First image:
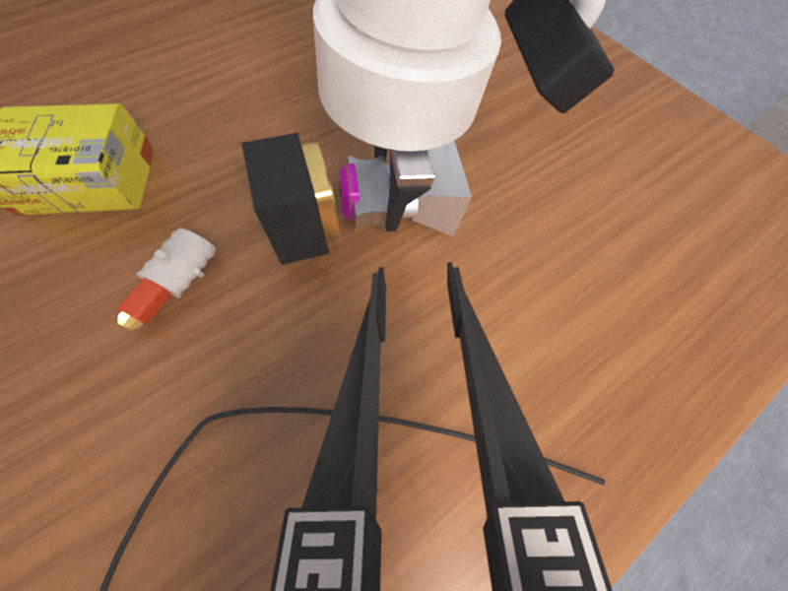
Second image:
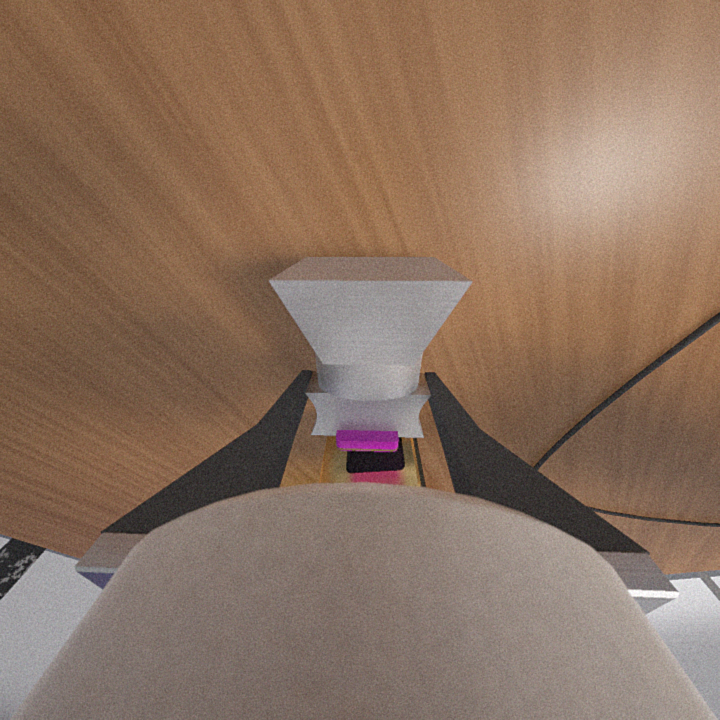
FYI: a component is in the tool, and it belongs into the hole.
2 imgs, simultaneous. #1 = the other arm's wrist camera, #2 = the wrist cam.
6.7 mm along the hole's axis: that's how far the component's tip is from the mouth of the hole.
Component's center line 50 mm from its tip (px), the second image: (368, 334)
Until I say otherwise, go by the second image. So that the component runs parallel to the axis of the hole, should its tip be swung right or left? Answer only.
Right
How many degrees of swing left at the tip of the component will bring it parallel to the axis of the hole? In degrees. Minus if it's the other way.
-9
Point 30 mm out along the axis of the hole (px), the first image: (378, 186)
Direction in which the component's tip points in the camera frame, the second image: [0.00, 0.86, 0.51]
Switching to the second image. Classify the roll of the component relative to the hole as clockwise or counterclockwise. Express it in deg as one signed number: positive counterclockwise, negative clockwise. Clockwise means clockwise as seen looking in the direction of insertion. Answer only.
0
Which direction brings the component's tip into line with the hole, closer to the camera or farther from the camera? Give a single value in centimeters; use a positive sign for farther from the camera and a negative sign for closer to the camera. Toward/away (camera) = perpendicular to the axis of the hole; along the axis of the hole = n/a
-0.2
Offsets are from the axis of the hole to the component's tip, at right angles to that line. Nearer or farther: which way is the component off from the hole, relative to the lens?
Farther
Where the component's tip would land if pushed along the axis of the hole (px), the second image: (369, 442)
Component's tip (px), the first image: (341, 193)
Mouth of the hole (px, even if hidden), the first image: (331, 196)
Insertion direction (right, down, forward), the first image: [-0.95, 0.26, -0.16]
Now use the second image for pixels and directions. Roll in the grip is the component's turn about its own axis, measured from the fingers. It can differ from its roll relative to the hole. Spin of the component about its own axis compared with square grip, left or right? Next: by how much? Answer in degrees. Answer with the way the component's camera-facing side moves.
0 deg
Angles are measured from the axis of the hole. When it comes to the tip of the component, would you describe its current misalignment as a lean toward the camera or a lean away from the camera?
Toward
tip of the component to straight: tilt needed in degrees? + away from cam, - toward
+3°
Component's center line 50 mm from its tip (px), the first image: (419, 189)
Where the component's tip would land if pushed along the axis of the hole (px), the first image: (330, 195)
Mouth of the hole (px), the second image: (374, 445)
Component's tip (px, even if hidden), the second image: (367, 433)
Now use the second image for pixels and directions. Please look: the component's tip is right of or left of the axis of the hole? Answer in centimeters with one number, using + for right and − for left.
-0.2
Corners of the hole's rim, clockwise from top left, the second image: (349, 425), (399, 421), (405, 470), (345, 473)
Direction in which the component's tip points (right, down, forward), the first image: [-0.98, 0.09, -0.17]
